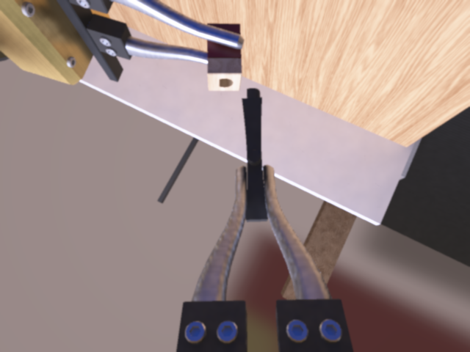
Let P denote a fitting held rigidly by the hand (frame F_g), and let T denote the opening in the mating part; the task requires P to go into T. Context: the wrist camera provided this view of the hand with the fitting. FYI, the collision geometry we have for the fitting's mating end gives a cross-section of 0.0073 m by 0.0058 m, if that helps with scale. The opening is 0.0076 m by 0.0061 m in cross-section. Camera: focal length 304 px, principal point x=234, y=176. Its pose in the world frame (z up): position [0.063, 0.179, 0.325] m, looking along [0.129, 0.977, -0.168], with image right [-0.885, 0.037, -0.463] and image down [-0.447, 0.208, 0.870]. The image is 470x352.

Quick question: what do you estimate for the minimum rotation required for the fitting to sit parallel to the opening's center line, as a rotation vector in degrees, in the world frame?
[0, 0, 0]
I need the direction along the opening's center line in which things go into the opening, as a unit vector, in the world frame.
[0.49, 0.00, -0.87]
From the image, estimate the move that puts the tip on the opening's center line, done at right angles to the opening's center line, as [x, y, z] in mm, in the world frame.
[10.1, -3.4, 5.6]
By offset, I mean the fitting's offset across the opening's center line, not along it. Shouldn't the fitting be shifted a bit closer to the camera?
Yes
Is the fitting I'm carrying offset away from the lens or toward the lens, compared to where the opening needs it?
It's offset away from the lens.
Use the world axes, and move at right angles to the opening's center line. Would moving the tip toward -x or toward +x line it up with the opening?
+x
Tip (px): x=251, y=91
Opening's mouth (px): x=224, y=83
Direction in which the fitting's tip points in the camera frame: [-0.03, -0.98, 0.21]
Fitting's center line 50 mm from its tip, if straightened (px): x=256, y=206
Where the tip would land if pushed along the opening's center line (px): x=251, y=85
